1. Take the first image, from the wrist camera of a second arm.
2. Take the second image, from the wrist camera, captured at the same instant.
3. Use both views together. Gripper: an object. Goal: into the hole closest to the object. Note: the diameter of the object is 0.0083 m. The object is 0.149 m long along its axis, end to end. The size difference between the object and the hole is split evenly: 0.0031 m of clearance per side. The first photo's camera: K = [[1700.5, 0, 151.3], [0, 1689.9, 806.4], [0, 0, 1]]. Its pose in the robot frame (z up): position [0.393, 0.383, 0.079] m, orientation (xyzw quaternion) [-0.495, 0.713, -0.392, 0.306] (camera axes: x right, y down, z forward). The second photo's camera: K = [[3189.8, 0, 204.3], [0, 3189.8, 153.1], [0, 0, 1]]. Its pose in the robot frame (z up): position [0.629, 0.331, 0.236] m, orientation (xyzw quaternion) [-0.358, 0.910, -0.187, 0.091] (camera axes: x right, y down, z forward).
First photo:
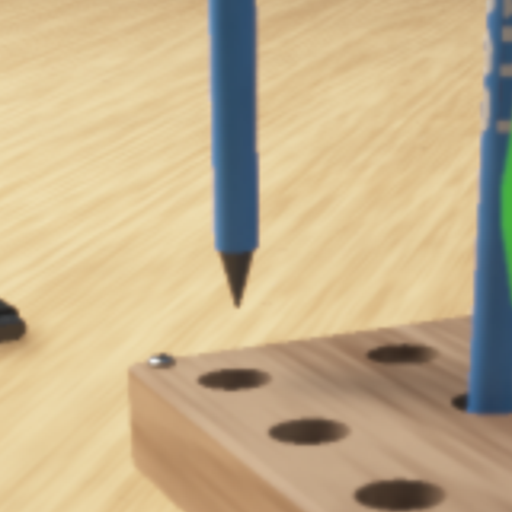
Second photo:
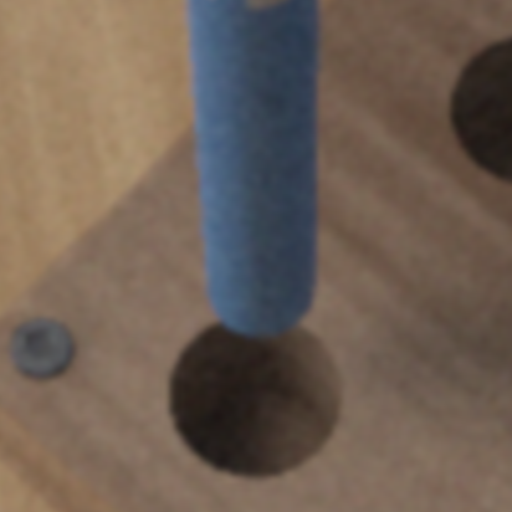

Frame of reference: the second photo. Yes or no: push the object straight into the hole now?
Yes. It's lined up and straight, so guide it straight in.

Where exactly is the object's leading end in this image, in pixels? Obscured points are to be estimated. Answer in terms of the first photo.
(237, 308)

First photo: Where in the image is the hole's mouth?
(235, 379)

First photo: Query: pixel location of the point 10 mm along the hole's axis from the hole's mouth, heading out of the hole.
(233, 326)

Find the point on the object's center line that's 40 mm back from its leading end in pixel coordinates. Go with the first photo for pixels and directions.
(233, 78)

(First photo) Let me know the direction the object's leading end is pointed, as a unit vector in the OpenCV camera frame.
[0.04, 0.86, 0.51]

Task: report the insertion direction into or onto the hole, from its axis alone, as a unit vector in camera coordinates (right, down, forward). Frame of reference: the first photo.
[0.05, 0.86, 0.51]

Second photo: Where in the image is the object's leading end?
(263, 337)

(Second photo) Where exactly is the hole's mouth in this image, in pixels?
(255, 394)

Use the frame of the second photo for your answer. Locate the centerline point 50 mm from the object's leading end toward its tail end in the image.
(254, 65)

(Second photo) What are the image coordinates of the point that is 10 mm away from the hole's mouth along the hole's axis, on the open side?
(252, 353)

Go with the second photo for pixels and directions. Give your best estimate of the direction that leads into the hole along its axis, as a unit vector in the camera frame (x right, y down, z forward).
[0.03, 0.41, 0.91]

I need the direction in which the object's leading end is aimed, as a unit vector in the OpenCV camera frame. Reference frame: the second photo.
[0.03, 0.41, 0.91]

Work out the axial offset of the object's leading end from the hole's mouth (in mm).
13.6 mm

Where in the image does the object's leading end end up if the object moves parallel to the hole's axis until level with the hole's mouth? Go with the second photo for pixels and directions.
(265, 394)

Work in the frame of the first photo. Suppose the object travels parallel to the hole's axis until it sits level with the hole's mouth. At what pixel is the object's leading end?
(239, 379)
